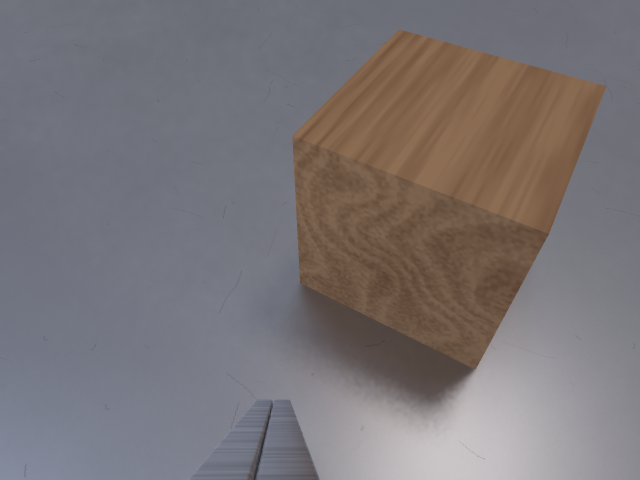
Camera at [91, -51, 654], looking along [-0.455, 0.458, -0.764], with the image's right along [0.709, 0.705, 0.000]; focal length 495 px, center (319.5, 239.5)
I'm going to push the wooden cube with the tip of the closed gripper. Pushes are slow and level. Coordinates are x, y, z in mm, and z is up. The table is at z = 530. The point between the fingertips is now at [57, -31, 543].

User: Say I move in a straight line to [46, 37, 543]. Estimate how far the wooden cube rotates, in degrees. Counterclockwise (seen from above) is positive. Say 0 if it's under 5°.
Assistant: 0

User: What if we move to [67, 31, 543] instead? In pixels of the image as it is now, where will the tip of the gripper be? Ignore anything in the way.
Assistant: [471, 292]
